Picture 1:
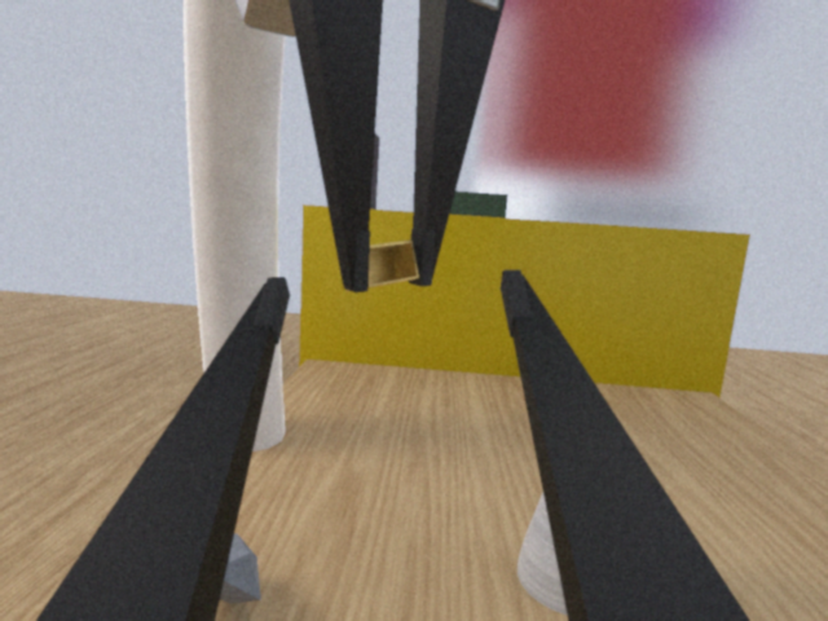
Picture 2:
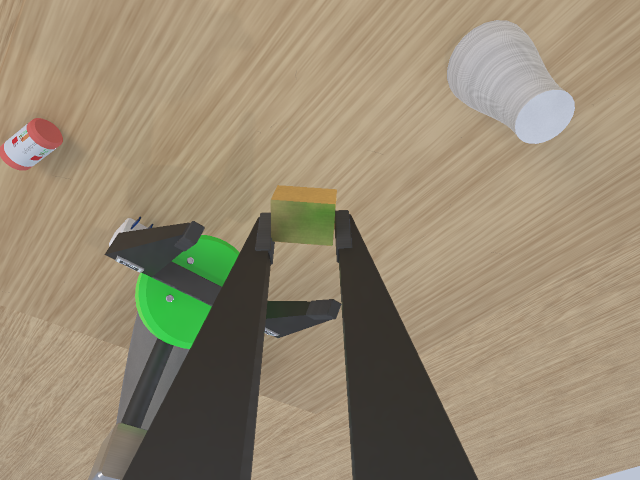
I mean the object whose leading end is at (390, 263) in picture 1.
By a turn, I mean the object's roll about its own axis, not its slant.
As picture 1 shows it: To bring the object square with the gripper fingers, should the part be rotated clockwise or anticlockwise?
clockwise
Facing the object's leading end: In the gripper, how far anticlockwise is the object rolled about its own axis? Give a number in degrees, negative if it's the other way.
5
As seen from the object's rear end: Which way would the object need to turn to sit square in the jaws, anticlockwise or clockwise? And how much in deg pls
5° anticlockwise
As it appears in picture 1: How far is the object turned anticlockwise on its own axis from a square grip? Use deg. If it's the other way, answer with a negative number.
5
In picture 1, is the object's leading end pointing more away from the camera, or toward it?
toward
